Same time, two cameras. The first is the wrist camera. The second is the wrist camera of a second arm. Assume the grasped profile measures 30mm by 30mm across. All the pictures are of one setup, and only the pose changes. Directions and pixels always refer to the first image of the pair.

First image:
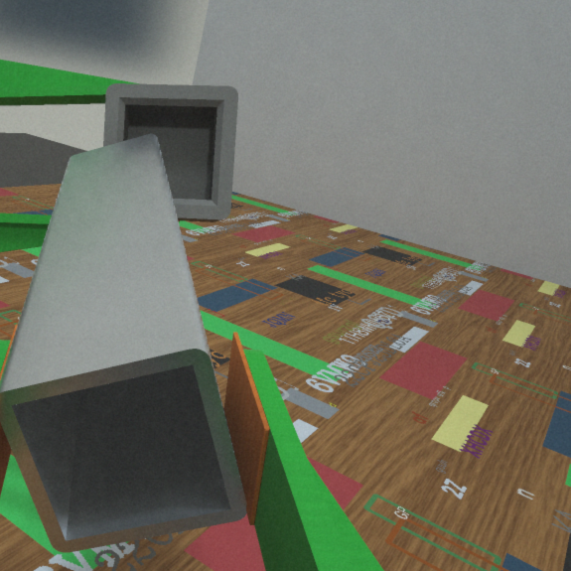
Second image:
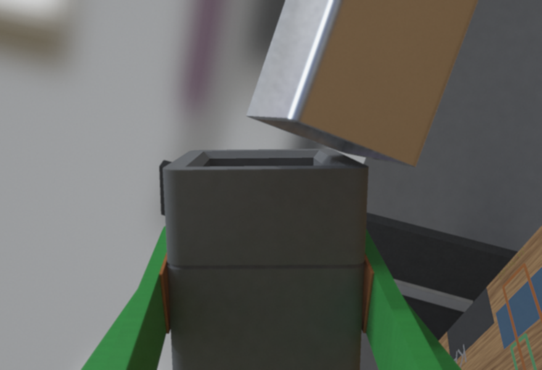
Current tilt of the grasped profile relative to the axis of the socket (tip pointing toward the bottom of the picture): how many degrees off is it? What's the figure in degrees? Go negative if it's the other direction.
-20
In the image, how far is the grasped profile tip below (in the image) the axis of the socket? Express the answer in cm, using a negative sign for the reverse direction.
1.24
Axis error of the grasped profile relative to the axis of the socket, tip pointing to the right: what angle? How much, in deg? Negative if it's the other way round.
-5
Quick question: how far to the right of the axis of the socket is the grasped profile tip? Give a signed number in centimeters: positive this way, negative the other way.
-1.47
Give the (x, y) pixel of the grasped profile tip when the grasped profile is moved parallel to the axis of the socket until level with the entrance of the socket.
(124, 188)

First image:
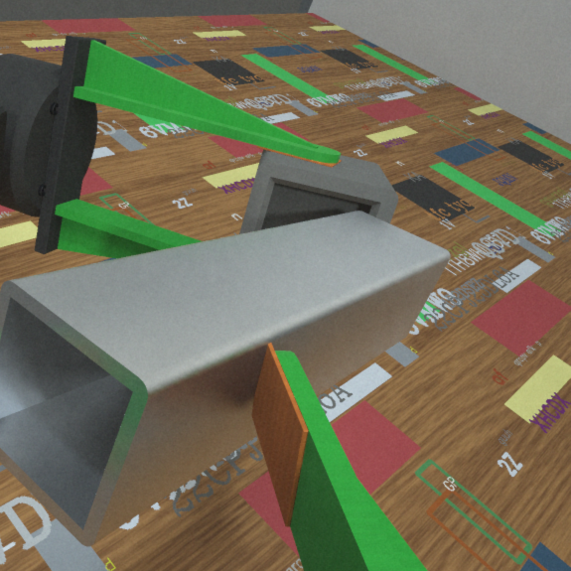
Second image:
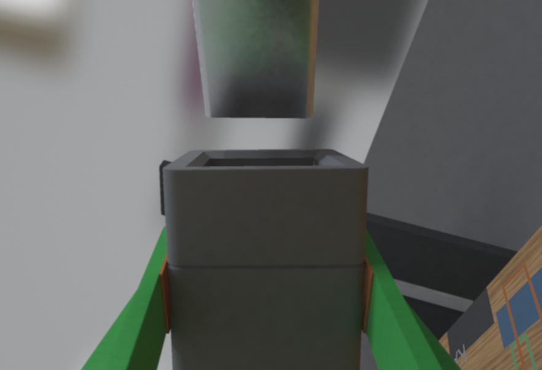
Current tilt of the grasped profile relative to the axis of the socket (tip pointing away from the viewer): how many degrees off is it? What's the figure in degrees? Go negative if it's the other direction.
15
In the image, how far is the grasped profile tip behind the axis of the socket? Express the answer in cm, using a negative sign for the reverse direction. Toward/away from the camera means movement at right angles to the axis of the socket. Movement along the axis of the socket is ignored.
1.00
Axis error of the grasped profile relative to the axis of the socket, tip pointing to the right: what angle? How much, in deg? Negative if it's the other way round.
23
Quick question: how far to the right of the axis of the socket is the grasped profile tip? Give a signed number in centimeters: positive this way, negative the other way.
1.84
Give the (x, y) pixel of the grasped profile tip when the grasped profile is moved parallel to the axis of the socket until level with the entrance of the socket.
(373, 257)
